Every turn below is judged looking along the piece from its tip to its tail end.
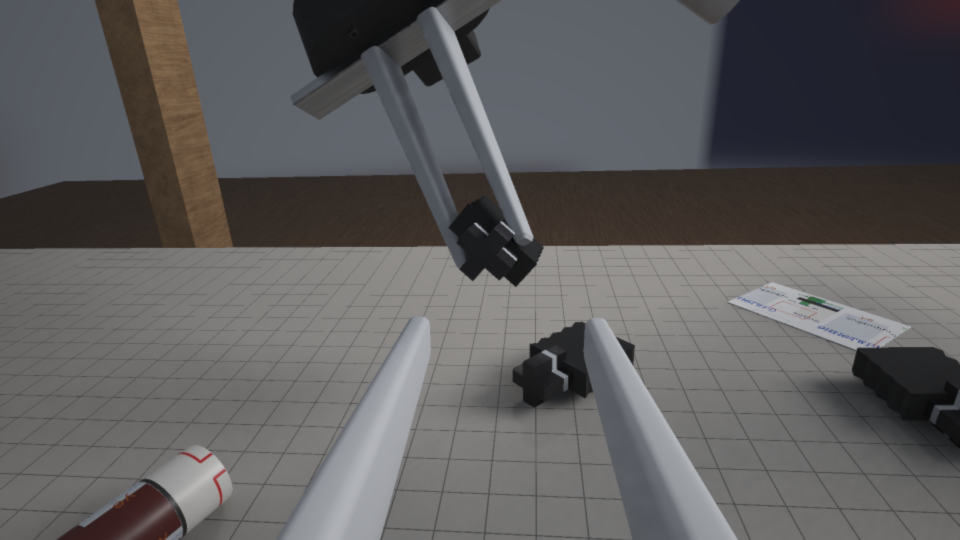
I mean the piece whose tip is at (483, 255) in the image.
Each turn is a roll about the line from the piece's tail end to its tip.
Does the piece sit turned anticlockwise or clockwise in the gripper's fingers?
anticlockwise

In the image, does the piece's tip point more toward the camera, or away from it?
toward

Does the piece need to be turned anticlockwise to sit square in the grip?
no
